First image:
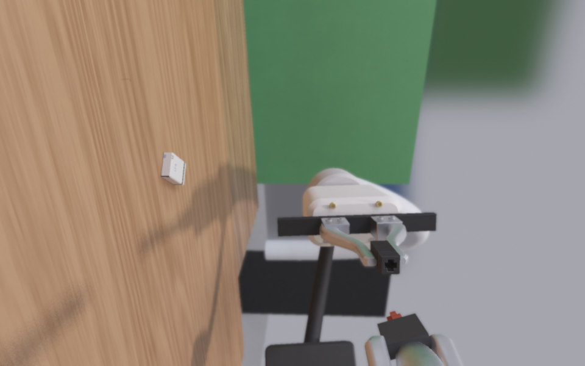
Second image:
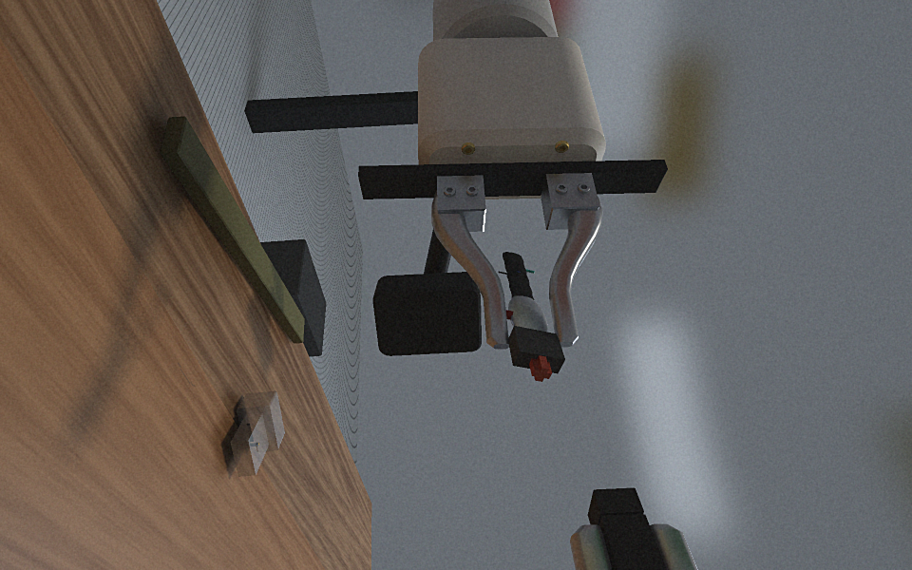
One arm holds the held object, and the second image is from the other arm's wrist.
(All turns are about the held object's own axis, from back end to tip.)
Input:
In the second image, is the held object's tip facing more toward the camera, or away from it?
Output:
Toward
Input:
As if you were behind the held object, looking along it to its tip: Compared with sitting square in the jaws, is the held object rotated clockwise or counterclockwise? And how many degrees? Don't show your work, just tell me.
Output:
16 degrees counterclockwise
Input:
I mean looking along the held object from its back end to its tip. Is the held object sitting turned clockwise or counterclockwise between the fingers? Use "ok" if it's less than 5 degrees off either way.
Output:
Counterclockwise
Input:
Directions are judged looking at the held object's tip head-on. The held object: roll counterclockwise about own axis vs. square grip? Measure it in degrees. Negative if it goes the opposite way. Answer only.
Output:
-16
